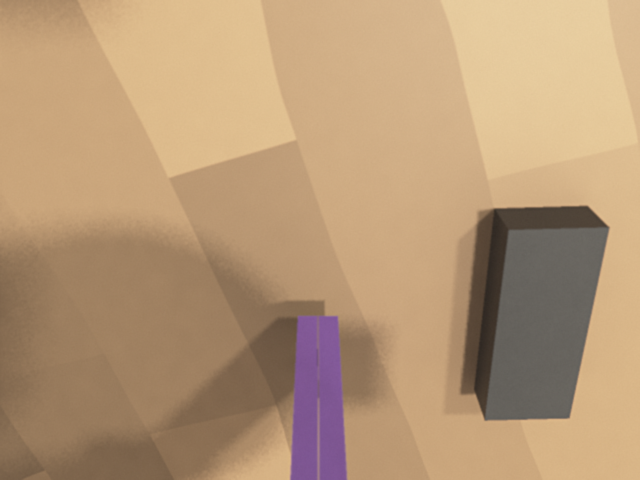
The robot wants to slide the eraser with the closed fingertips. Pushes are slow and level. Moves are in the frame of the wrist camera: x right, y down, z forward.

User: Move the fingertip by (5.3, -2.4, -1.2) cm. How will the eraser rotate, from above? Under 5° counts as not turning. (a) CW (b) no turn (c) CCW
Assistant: a

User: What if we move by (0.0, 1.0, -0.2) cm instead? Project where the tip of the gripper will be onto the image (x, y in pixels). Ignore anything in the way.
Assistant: (318, 382)

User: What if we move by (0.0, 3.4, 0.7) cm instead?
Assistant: (318, 467)

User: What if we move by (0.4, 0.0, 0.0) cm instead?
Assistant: (334, 342)
